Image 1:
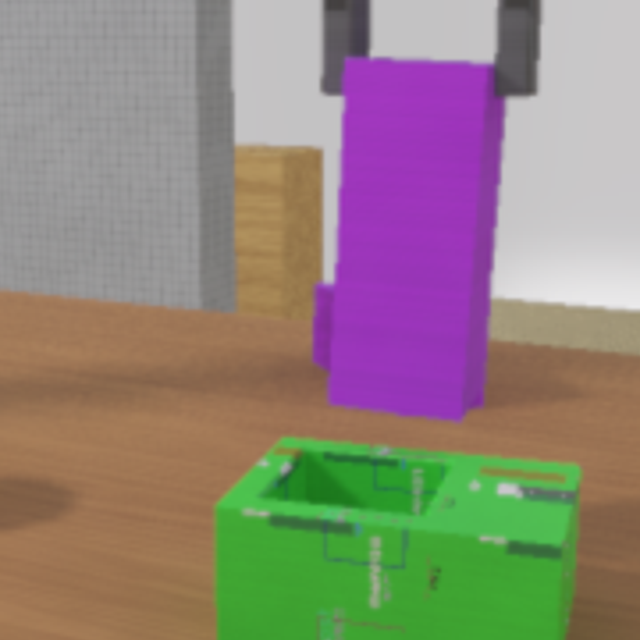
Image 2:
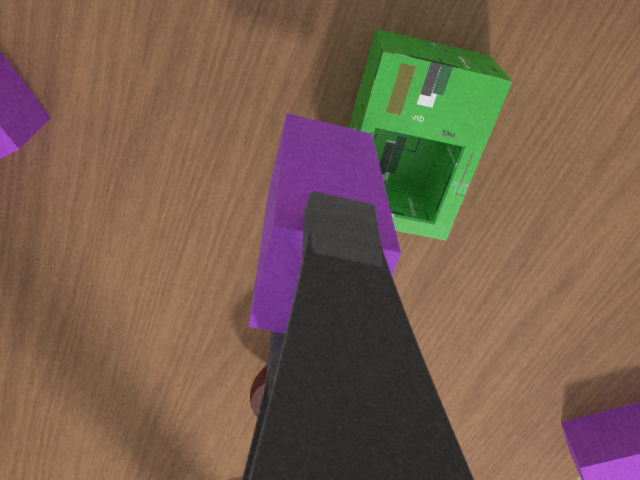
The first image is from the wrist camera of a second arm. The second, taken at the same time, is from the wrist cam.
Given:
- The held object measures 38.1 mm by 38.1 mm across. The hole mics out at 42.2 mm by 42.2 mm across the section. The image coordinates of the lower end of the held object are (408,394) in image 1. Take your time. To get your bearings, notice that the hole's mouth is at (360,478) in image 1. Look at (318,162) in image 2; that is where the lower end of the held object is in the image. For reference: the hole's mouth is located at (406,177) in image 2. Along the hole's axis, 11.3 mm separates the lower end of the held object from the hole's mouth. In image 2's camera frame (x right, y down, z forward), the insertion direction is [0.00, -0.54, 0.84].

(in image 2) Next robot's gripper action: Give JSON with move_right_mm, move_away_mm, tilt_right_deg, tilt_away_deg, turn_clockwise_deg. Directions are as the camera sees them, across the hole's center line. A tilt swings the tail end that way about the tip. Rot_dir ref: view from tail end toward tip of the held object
{"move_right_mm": 38.7, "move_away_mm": 20.5, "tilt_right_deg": -1, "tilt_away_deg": 2, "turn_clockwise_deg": -1}
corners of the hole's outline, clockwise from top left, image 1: (305,446), (452,460), (423,514), (259,497)
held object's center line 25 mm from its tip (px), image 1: (414,312)
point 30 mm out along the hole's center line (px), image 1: (361,368)
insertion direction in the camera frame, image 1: [0.00, 0.97, 0.25]
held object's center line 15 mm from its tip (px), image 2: (319,177)
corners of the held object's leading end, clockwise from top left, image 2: (286,113), (371,133), (348,208), (268,190)
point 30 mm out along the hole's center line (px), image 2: (414,210)
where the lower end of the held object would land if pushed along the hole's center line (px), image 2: (318,152)
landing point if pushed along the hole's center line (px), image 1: (407,431)
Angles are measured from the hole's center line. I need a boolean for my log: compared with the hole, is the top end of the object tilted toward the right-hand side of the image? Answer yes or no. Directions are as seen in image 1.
yes
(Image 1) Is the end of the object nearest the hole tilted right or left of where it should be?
left
